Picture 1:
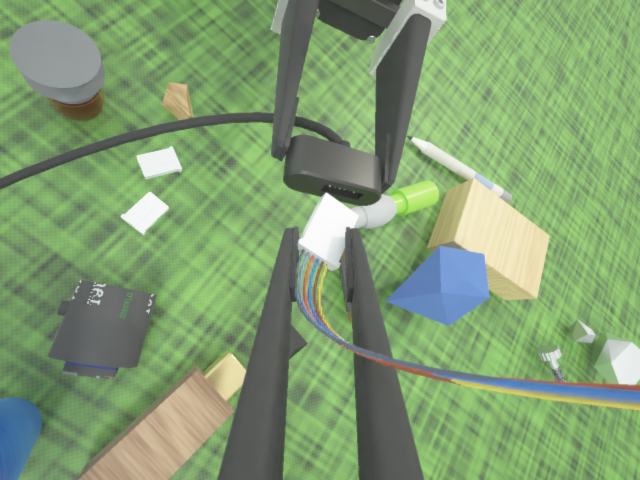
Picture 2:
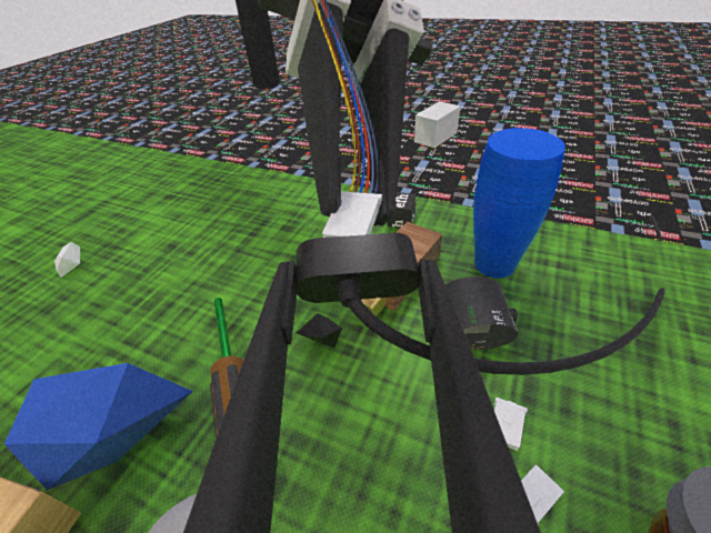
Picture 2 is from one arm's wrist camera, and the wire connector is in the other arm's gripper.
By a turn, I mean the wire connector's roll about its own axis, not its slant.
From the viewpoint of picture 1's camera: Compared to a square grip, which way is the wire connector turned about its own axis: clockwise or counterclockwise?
clockwise
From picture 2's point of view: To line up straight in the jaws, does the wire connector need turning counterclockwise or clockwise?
clockwise
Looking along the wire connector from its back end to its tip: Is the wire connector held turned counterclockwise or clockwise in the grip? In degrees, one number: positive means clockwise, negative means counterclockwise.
29
